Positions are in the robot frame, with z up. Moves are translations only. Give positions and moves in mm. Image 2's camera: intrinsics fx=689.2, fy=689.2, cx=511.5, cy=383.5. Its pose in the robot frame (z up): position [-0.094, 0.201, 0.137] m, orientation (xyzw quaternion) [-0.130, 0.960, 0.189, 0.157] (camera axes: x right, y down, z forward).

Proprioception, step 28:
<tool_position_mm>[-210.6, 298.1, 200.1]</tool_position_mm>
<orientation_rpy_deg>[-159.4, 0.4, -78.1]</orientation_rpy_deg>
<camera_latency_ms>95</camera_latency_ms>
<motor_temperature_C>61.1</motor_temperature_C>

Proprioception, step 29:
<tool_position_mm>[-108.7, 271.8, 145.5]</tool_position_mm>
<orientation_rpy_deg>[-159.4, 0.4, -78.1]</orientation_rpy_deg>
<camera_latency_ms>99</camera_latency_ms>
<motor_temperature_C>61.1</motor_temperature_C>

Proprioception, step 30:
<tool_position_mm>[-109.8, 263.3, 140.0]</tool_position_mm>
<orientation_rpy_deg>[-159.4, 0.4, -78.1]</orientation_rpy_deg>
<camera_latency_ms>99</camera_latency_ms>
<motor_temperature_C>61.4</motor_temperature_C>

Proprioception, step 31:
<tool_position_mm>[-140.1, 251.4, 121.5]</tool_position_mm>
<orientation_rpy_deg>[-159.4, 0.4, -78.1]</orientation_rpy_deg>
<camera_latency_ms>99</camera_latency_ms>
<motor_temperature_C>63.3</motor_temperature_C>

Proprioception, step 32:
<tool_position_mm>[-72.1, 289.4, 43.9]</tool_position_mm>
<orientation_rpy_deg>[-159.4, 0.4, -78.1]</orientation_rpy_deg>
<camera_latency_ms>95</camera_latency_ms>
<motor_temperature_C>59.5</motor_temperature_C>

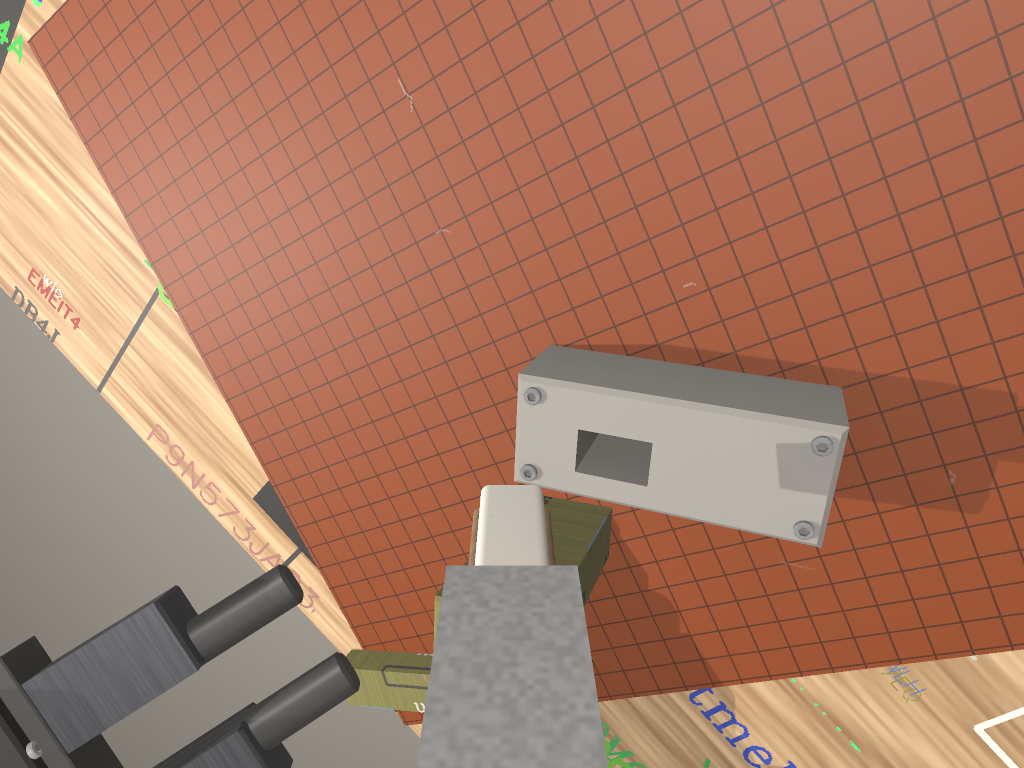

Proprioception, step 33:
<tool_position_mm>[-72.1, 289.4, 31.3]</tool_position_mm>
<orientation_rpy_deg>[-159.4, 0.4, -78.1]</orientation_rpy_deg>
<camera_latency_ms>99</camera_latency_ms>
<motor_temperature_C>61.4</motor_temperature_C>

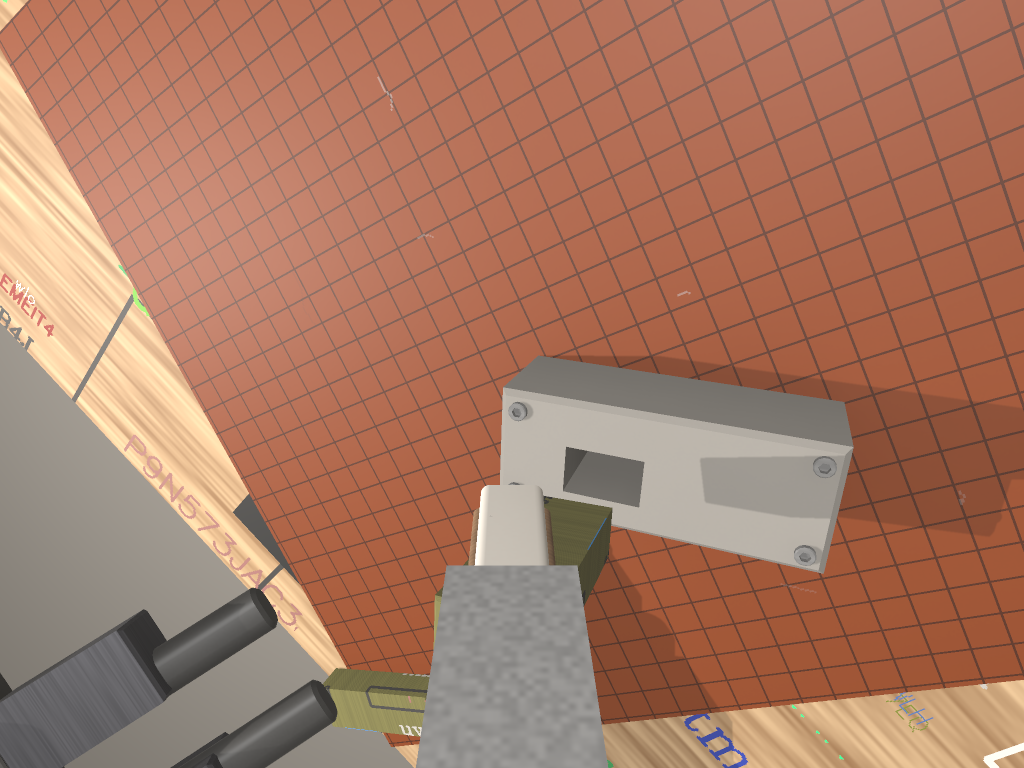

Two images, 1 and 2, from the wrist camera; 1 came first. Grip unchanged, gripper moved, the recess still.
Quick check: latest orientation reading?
[-159.4, 0.4, -78.1]

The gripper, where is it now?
[-72.1, 289.4, 31.3]

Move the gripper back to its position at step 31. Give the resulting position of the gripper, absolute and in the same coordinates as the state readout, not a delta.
[-140.1, 251.4, 121.5]
